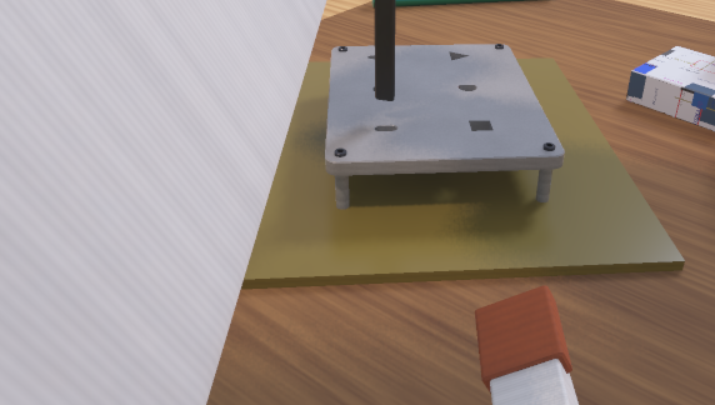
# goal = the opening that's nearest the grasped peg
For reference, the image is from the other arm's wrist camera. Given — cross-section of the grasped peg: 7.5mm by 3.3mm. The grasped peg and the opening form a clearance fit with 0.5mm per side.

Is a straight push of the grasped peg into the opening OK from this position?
No. Swing the grasped peg's top 8° away from the camera, pivoting on its tip. Roll it 17° counterclockwise, as seen from its top. Shift the grasped peg 7 mm towards the camera. Then push it straight in.
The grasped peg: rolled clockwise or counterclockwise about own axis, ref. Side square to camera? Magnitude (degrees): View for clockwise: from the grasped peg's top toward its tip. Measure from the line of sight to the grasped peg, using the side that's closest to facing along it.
Can't tell exactly from this view: somewhere between 36° clockwise and 6° clockwise. A closer look or another angle would help.
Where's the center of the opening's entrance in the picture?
[385, 127]
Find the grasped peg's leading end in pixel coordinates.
[384, 98]
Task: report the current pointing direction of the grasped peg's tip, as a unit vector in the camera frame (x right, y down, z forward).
[-0.03, 0.78, 0.63]
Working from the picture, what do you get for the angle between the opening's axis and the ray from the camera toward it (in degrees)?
62
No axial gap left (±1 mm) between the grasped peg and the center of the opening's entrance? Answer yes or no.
No
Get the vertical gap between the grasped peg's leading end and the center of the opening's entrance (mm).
9
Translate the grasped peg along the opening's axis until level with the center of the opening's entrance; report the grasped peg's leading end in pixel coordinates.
[385, 119]
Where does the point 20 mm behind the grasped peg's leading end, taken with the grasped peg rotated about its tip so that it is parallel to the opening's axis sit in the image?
[384, 48]
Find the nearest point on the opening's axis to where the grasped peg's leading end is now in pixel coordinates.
[385, 106]
